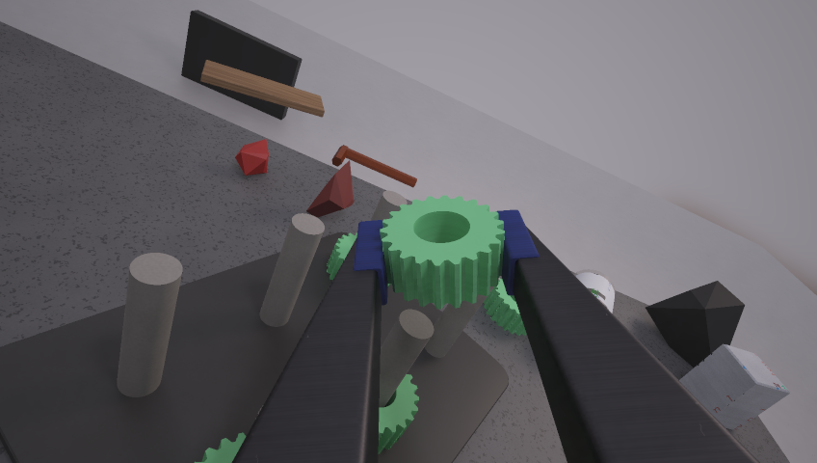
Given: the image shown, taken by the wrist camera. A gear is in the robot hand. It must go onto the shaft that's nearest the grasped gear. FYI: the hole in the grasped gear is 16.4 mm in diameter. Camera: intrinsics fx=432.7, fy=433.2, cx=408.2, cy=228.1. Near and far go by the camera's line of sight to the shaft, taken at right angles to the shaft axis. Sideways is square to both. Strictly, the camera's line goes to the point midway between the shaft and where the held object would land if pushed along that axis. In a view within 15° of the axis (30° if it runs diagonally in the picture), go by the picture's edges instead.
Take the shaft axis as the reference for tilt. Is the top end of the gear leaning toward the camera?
Yes
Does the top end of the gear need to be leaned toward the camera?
No
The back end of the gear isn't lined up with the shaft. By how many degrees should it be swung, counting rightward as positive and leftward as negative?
+25°
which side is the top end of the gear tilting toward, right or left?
left
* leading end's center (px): (442, 267)
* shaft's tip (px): (416, 323)
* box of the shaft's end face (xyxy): [399, 309, 433, 338]
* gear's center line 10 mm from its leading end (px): (442, 241)
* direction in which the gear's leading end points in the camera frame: [0.07, 0.82, 0.56]
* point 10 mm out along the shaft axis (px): (429, 303)
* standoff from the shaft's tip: 25.0 mm
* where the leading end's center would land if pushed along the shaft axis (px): (410, 321)
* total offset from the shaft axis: 2.4 mm
